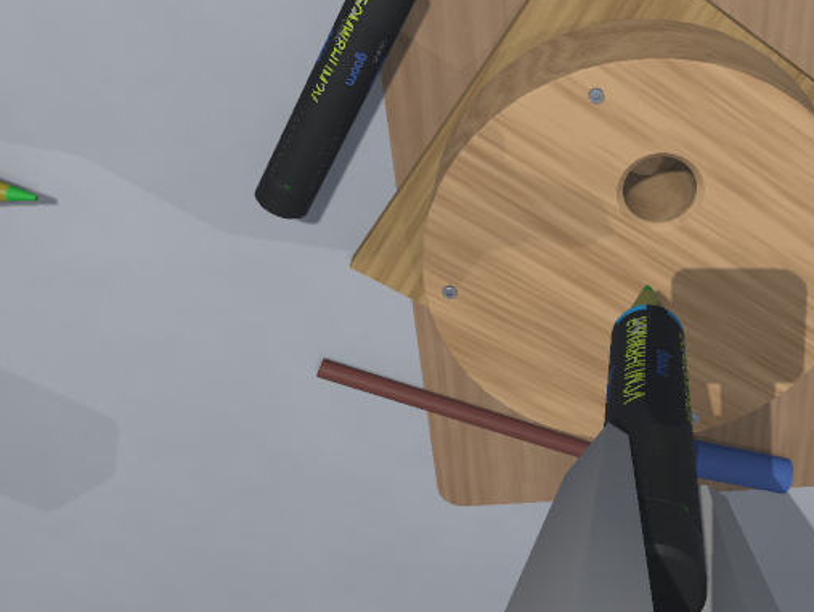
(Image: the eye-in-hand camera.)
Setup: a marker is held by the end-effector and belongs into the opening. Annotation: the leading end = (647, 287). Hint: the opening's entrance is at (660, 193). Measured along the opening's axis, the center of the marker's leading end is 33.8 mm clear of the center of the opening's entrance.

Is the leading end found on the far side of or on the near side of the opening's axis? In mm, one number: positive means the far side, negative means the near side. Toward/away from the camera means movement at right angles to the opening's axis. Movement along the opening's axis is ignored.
+9
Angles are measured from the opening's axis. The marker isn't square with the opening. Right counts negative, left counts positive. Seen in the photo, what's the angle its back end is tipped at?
3°
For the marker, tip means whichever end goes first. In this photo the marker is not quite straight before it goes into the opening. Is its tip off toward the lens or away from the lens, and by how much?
Away from the lens, 12°
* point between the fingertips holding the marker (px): (645, 480)
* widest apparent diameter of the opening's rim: 75 px
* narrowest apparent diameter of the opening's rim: 66 px
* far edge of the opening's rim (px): (666, 224)
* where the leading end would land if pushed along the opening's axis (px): (636, 224)
